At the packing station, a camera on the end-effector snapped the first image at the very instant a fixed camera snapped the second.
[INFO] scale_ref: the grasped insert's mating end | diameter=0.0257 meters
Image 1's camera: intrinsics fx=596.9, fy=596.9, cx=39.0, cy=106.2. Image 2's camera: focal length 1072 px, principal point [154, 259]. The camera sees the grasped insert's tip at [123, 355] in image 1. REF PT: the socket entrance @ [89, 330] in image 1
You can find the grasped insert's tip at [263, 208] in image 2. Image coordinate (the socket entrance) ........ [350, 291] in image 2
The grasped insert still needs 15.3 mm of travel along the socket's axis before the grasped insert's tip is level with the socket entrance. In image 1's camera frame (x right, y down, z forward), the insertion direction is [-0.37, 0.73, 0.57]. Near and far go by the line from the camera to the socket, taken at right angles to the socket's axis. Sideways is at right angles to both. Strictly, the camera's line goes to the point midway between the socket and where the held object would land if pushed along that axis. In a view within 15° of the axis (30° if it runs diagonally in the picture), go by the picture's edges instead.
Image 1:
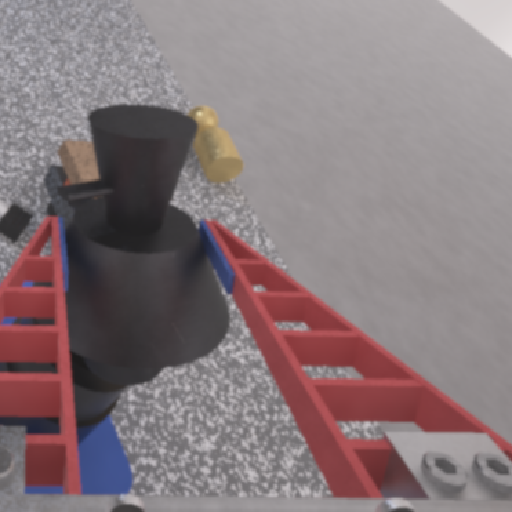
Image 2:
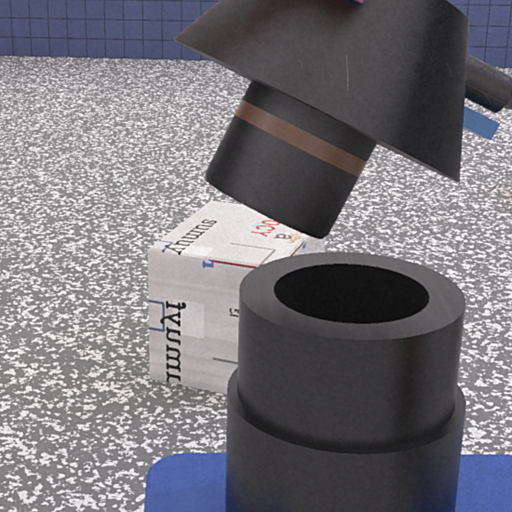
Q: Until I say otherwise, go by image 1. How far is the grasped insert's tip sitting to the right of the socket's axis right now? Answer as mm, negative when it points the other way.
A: 12.7

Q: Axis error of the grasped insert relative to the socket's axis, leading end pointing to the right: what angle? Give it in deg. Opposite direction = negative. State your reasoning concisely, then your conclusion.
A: Leading end at [123, 355]
50 mm back along its center line: [135, 207]
If it were straight, that would be at [211, 259]
The difference has a component of 92.5 px to the left
At about 3.89 px/mm, that's 92.5 / 3.89 = 23.8 mm
Its back end leans asin(23.8 / 50) = 28° that way, so its leading end points to the right
Final answer: 28

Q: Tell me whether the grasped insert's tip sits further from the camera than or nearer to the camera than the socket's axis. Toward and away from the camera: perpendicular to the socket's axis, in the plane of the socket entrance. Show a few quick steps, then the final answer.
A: Image 1: leading end at [123, 355], socket at [89, 330]
Image 2: leading end at [263, 208], socket at [350, 291]
Let g be the gap along the axis, d the offset away from image 1's camera, and s the offset to the right in image 1
s ≈ 12.7 mm
In image 1 it looks 1.3 mm out along the axis: 0.65 g + 0.76 d - 0.03 s = 1.3
In image 2 it looks 14.4 mm out along the axis: 0.92 g - 0.3 d - 0.24 s = 14.4
Solving: g = 15.4 mm, d = -11.0 mm
Final answer: Nearer

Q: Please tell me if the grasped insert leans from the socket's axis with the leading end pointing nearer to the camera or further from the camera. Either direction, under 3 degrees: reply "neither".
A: Nearer
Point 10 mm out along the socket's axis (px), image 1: [102, 314]
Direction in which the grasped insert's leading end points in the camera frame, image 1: [-0.03, 0.95, 0.30]
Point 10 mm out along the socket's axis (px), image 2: [353, 241]
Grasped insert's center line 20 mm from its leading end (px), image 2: [314, 111]
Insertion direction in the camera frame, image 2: [0.01, 0.93, 0.36]
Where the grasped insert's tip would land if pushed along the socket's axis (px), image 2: [261, 284]
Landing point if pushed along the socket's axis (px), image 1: [101, 379]
